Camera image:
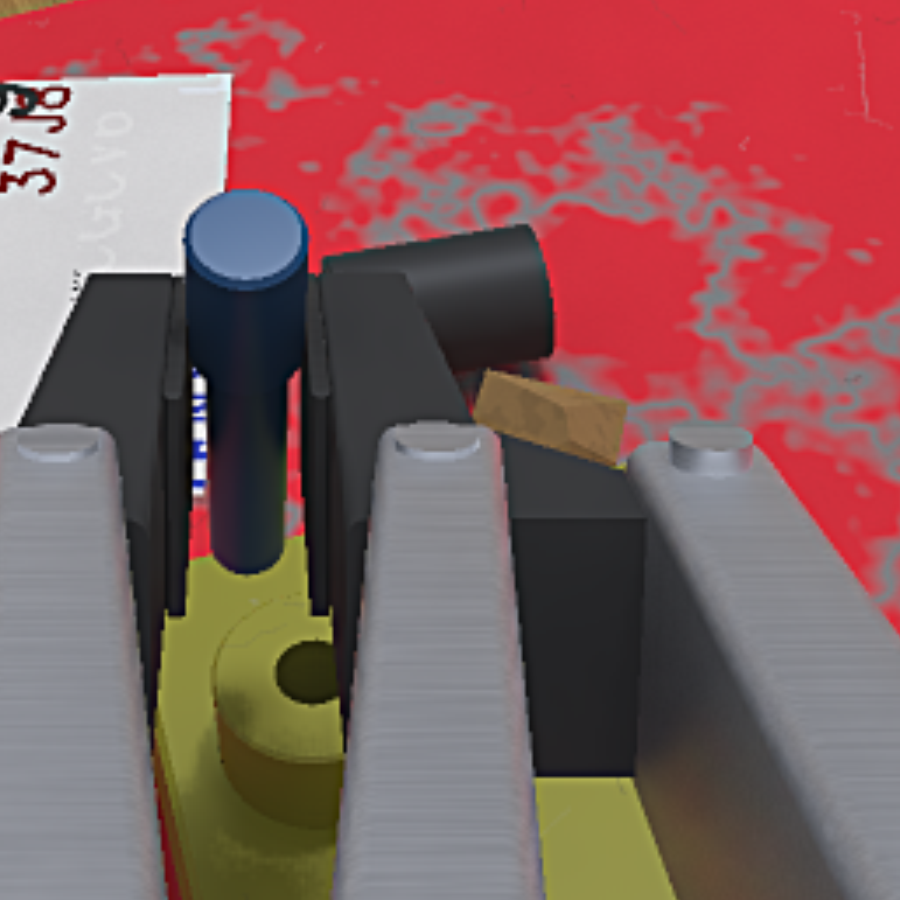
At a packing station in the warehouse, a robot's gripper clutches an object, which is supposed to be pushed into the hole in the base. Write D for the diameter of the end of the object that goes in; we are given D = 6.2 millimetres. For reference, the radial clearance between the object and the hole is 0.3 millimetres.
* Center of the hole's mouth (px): (313,671)
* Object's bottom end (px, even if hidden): (247,545)
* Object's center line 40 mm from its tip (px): (246,260)
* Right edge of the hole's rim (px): (352,668)
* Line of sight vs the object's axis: 28 degrees
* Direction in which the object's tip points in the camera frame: [0.01, 0.63, 0.78]
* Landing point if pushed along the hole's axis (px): (260,670)
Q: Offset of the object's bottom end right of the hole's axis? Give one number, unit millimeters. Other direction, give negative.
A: -4.6
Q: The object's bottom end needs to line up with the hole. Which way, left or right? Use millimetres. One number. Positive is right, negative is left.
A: +4.6
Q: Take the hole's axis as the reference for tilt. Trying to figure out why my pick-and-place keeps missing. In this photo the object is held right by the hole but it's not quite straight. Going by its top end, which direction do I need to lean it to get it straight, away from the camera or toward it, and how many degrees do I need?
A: Away from the camera, 12°
